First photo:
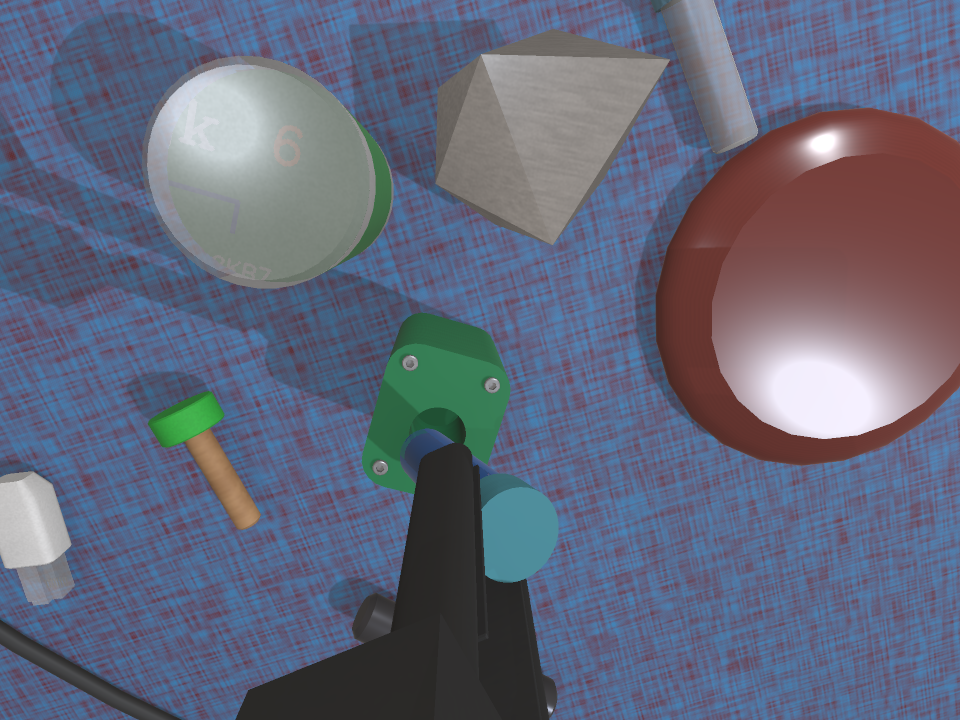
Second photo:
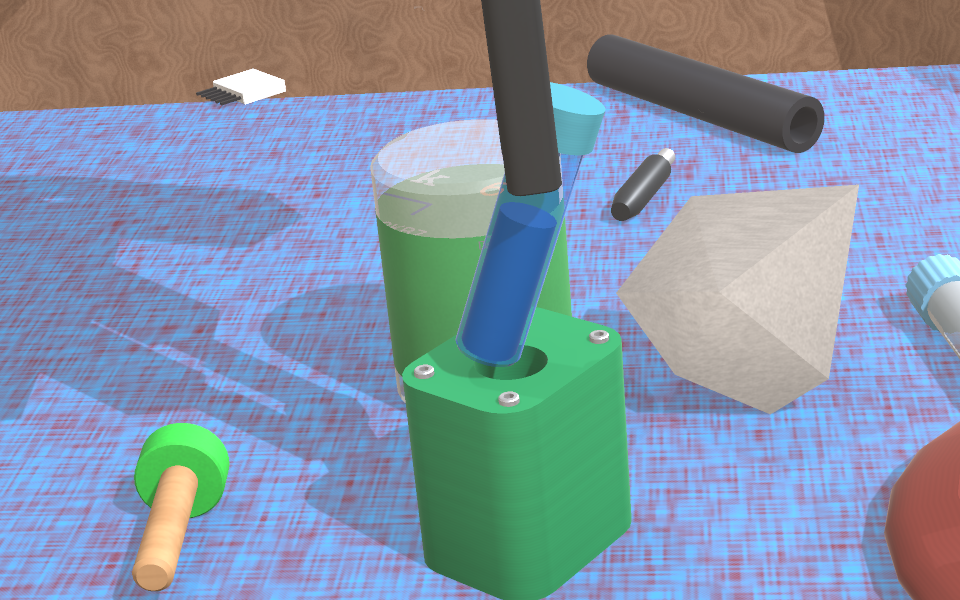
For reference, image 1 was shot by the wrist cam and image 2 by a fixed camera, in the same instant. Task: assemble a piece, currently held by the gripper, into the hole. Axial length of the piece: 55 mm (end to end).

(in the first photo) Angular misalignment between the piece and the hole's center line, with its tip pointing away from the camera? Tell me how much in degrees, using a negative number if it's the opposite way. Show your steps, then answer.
Tip at [424, 453]
50 mm back along its center line: [504, 524]
If it were straight, that would be at [415, 577]
The difference has a component of 44.5 px toward the camera
At about 5.13 px/mm, that's 44.5 / 5.13 = 8.7 mm
Its back end leans asin(8.7 / 50) = 10° that way, so its tip points away from the camera
Answer: +10
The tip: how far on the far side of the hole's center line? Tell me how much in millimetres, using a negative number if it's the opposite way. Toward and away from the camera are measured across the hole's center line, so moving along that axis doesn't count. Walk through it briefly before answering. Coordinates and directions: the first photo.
The first photo: tip at [424, 453], hole at [437, 434]
The second photo: tip at [486, 351], hole at [510, 362]
Let g be the gap along the axis, d the offset away from the first photo's camera, and s the offset to the right in the first photo
s ≈ -3.2 mm
In the first photo it looks 5.0 mm out along the axis: 0.39 g + 0.92 d + 0.03 s = 5.0
In the second photo it looks 2.4 mm out along the axis: 0.88 g - 0.42 d - 0.22 s = 2.4
Solving: g = 3.8 mm, d = 3.9 mm
Answer: +3.9
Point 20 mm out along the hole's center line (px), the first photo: [437, 468]
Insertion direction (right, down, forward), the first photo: [-0.06, -0.25, 0.97]
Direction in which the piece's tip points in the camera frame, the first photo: [-0.36, -0.08, 0.93]
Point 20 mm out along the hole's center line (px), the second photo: [503, 272]
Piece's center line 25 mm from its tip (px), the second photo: [520, 240]
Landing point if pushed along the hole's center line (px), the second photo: [488, 368]
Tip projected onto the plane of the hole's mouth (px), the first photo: [424, 447]
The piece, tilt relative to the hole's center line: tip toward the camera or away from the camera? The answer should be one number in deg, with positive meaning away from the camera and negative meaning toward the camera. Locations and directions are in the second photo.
-1
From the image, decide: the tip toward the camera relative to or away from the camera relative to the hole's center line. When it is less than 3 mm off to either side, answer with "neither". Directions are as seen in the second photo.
neither
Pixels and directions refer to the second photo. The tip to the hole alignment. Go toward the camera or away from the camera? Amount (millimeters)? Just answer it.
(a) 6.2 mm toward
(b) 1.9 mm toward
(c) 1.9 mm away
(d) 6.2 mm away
c
